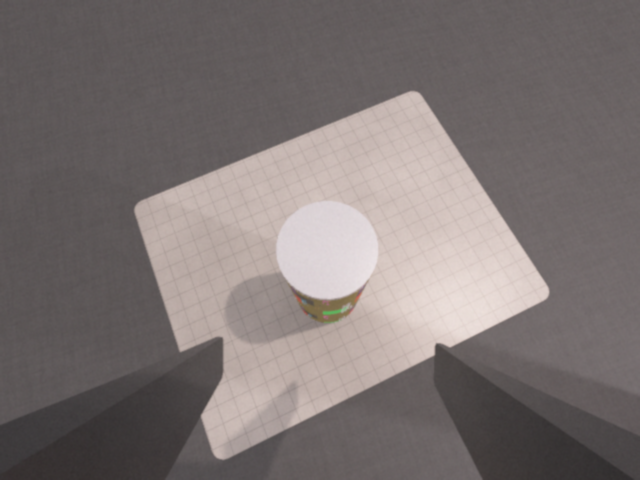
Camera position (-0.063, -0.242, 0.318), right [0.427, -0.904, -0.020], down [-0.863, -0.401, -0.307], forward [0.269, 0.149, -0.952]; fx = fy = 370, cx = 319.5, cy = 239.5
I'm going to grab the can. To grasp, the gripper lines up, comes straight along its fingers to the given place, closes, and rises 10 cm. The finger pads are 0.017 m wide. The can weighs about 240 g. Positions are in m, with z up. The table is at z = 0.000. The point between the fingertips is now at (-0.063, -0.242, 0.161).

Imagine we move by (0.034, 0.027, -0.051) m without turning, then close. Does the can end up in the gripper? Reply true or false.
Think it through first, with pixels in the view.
Open fingertips: (236, 279) and (385, 283)
Their height above the table: 0.111 m
Way in: clear.
The fingers overlap it by 0.026 m from their tips.
Width at the pads: 0.051 m
Once gripped, the pads press on it about 15° from head-on.
Weight: about 240 g
Center of mass: (327, 275)
The pads can hold that.
Answer: true

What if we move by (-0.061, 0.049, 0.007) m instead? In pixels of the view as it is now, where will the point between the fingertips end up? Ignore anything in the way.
(133, 458)

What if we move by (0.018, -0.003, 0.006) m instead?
(353, 320)

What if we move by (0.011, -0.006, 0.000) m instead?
(352, 340)

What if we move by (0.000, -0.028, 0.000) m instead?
(392, 391)

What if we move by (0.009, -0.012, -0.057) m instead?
(355, 353)

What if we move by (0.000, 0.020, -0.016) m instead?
(287, 339)

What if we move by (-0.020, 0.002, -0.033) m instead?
(306, 398)

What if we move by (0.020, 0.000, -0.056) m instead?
(342, 326)
